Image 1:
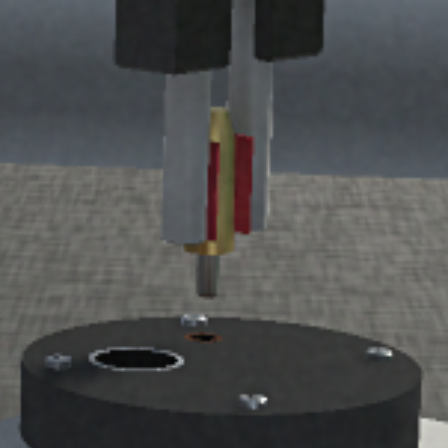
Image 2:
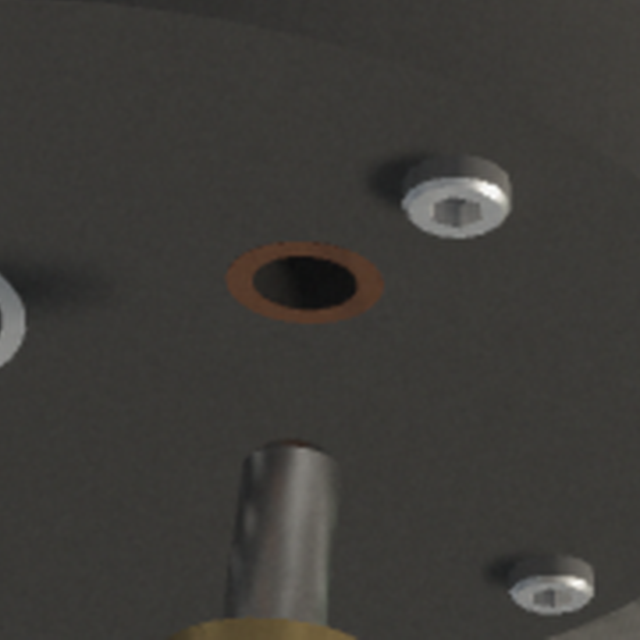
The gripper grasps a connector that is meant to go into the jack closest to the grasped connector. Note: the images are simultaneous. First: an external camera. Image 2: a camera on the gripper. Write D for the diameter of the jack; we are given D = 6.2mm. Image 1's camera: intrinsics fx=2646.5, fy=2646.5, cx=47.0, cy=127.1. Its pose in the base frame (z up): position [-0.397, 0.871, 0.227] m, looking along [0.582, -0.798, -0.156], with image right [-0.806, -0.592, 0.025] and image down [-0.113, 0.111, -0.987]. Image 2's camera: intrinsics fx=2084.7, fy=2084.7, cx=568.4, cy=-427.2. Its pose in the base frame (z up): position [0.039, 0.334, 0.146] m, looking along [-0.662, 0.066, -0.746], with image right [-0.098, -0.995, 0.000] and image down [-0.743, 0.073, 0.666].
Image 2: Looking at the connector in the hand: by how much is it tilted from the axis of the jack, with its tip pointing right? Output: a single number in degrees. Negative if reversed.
+1
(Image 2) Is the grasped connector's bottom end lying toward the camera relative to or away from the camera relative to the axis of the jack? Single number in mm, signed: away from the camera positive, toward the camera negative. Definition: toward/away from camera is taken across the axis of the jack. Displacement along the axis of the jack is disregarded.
+1
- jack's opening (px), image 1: (203, 337)
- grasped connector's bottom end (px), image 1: (207, 296)
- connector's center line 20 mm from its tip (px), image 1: (209, 211)
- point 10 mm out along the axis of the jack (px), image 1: (205, 296)
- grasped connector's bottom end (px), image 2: (293, 455)
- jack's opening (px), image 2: (305, 282)
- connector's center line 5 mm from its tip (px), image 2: (282, 546)
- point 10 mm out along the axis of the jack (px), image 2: (287, 449)
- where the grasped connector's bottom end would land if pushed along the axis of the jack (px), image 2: (310, 287)
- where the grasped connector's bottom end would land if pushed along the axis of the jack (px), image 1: (206, 338)
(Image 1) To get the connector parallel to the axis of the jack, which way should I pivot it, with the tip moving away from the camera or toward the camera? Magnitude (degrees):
0°
